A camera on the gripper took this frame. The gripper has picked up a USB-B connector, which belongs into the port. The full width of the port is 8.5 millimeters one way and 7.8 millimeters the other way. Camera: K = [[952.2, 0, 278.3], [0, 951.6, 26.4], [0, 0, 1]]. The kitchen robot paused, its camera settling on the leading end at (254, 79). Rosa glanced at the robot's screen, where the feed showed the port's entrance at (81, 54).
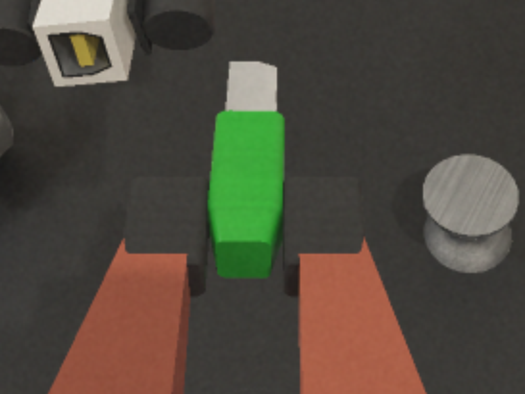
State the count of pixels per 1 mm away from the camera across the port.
4.6
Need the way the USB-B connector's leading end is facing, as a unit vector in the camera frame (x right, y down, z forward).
[0.02, -0.64, 0.77]
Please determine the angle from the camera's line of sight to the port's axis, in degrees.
42.3
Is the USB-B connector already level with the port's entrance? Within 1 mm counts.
No
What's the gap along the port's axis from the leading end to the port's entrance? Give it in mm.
5.4 mm
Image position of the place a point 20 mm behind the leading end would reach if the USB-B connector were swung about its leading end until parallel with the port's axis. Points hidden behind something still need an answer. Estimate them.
(250, 174)
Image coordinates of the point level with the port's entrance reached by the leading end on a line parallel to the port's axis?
(254, 56)
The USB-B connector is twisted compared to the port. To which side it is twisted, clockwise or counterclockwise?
Clockwise
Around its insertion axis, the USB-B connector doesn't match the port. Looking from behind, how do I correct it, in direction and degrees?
Counter-clockwise by 7.3°
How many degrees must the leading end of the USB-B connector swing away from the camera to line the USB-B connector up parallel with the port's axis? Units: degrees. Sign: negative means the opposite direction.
+0.8
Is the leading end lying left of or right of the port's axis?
Right
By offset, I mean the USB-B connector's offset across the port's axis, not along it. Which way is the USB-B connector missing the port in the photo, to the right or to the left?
It's missing it to the right.
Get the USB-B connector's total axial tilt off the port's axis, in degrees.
1.0
